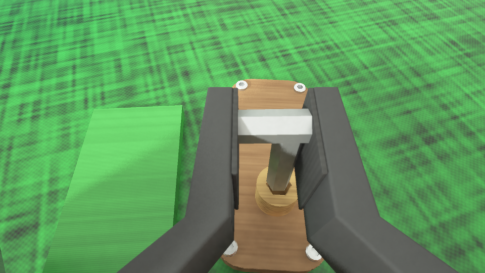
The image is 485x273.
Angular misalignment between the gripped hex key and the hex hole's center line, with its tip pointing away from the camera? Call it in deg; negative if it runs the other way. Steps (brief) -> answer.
If it were straight, the gripped hex key would be seen about 26° from end-on
It's seen about 22° from end-on
Its upper end leans 26 - 22 = 4° toward the camera, so its tip points away from the camera
So: 4
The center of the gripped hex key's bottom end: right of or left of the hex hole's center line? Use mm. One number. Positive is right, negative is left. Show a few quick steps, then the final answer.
Tip at [277, 181], hex hole at [278, 184]
Gap along the axis ≈ 1.8 mm
Pushed straight in, it lands at [277, 184]
Its miss has a component of 1.9 px left
Scale that way ≈ 3.22 px/mm
Offset = 1.9 / 3.22 = 0.6 mm
So: -0.6
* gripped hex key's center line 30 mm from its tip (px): [290, 130]
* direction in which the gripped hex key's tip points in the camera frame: [0.02, 0.51, 0.86]
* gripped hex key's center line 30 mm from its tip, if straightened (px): [293, 123]
